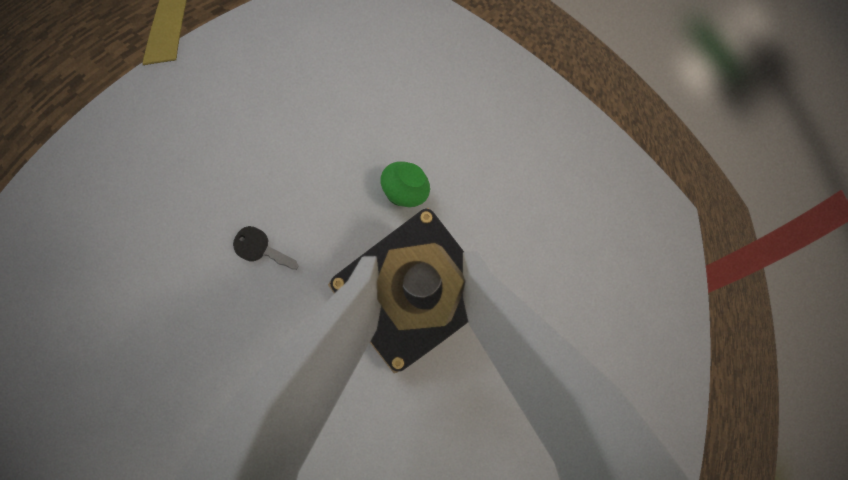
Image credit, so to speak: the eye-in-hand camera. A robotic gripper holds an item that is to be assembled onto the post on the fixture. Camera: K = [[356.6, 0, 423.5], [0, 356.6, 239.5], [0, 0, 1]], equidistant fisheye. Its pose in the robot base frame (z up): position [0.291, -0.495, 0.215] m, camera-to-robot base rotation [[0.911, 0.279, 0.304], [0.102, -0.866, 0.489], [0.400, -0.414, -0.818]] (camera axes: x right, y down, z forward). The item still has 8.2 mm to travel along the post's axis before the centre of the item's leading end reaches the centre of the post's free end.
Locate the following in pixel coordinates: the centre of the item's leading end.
[425, 286]

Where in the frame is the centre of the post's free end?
[421, 276]

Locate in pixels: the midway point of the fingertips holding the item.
[421, 278]

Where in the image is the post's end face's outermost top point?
[421, 256]

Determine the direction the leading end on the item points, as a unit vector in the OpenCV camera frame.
[0.22, 0.10, 0.97]

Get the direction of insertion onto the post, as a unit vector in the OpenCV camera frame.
[0.01, 0.12, 0.99]

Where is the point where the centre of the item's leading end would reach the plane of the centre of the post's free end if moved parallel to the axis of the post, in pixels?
[425, 285]

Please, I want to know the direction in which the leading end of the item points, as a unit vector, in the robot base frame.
[0.52, 0.41, -0.75]

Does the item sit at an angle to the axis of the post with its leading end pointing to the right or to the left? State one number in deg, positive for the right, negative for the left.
12

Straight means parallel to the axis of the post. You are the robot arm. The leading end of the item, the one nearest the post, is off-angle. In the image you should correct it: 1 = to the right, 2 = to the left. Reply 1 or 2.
2

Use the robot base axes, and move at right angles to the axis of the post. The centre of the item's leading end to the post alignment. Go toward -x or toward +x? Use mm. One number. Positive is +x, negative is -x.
-3.1

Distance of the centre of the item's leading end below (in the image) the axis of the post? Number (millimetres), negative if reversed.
4.5

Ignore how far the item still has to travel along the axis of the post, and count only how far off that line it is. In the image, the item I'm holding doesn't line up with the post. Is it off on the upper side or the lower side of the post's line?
lower

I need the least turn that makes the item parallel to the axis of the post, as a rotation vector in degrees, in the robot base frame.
[-4, 11, 3]

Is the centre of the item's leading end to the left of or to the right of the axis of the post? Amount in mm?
2.2 mm right

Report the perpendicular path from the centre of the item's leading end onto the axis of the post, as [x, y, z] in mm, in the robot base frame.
[-3.1, 3.9, 0.5]

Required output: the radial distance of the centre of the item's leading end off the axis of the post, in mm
5.0
